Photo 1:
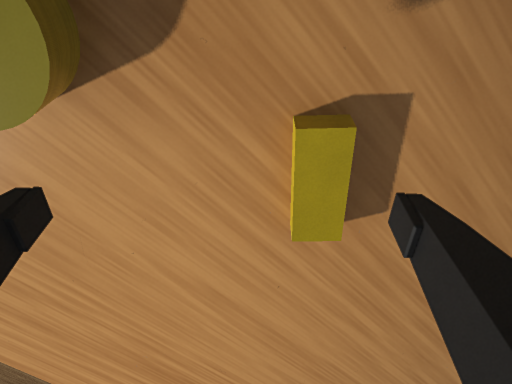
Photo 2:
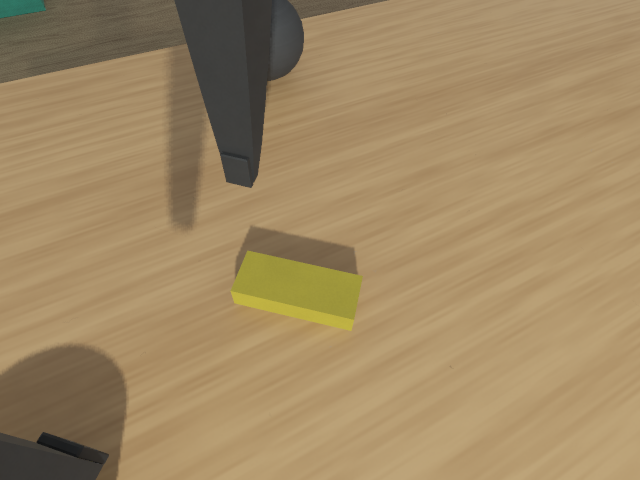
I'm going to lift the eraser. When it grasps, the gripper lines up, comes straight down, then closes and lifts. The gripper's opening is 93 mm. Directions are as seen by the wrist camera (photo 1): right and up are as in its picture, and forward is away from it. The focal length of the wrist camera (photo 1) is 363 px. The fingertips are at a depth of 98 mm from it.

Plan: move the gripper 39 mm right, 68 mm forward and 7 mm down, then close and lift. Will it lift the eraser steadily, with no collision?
Yes

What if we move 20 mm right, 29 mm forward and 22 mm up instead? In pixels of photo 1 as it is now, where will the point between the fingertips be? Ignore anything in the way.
(285, 139)

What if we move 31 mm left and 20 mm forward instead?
(132, 202)
